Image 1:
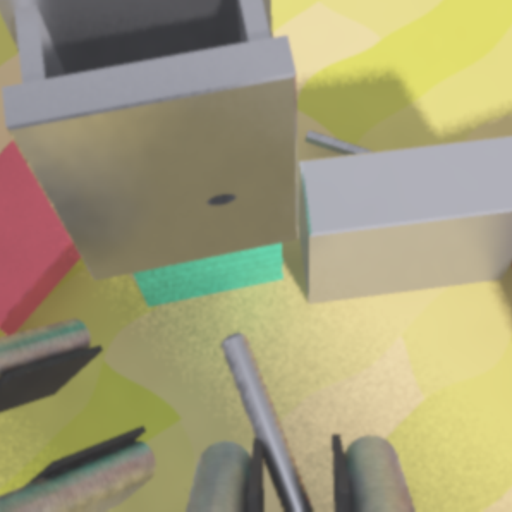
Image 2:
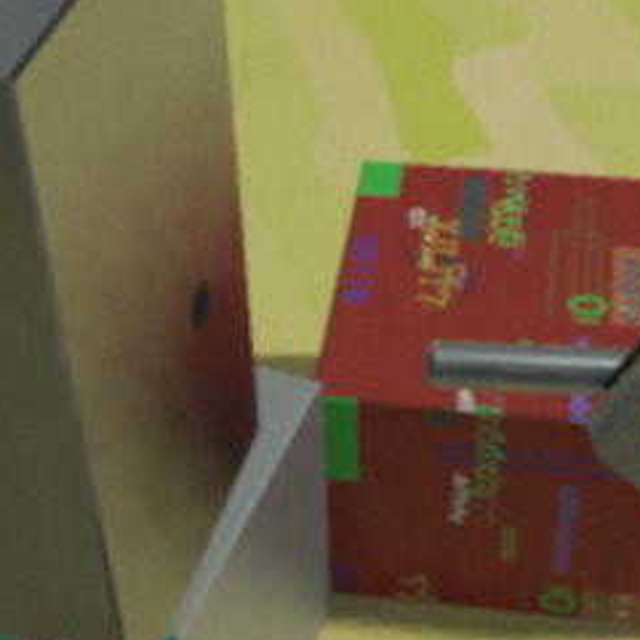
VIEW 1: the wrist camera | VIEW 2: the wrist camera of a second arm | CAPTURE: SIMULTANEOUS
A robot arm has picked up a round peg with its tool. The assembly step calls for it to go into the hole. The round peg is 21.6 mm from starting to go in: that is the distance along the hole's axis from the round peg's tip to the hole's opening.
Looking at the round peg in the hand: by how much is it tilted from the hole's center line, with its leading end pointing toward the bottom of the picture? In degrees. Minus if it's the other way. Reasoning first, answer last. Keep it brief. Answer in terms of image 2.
Leading end at x=427, y=363
10 mm back along its center line: x=544, y=369
If it were straight, that would be at x=541, y=384
The difference has a component of 15.3 px toward the top of the picture
At about 11.75 px/mm, that's 15.3 / 11.75 = 1.3 mm
Its back end leans asin(1.3 / 10) = 7° that way, so its leading end points toward the bottom of the picture
Answer: 7

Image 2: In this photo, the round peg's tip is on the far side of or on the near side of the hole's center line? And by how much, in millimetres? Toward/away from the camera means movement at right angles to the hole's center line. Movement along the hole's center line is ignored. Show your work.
Image 2: leading end at x=427, y=363, hole at x=200, y=305
Image 1: leading end at x=232, y=336, hole at x=221, y=199
Let g be the gap along the axis, d the offset away from image 2's camera, and s the offset downward in image 2
s ≈ 1.5 mm
In image 2 it looks 20.1 mm out along the axis: 0.95 g + 0.31 d = 20.1
In image 1 it looks -2.2 mm across the axis (right is positive): 0.72 d - 0.69 s = -2.2
Solving: g = 21.7 mm, d = -1.6 mm
Answer: near side, 1.6 mm

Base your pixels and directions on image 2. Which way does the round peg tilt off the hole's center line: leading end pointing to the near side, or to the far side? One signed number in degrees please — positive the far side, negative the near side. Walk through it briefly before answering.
If it were straight, the round peg would be seen about 81° from end-on
It's seen about 88° from end-on
Its back end leans 88 - 81 = 7° to the far side, so its leading end points to the near side
Answer: -7

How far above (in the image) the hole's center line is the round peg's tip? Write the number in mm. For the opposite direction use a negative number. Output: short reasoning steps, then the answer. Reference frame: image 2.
Leading end at x=427, y=363, hole at x=200, y=305
Gap along the axis ≈ 21.6 mm
Pushed straight in, it lands at x=192, y=321
Its miss has a component of 16.6 px toward the bottom of the picture
Scale that way ≈ 11.11 px/mm
Offset = 16.6 / 11.11 = 1.5 mm
Answer: -1.5

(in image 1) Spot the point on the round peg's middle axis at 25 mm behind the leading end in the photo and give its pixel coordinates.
x=295, y=502

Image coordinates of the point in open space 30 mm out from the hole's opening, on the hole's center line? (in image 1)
x=256, y=390

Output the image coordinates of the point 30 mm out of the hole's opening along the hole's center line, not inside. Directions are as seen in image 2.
x=528, y=364

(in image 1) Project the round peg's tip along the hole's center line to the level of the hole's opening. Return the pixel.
x=208, y=202
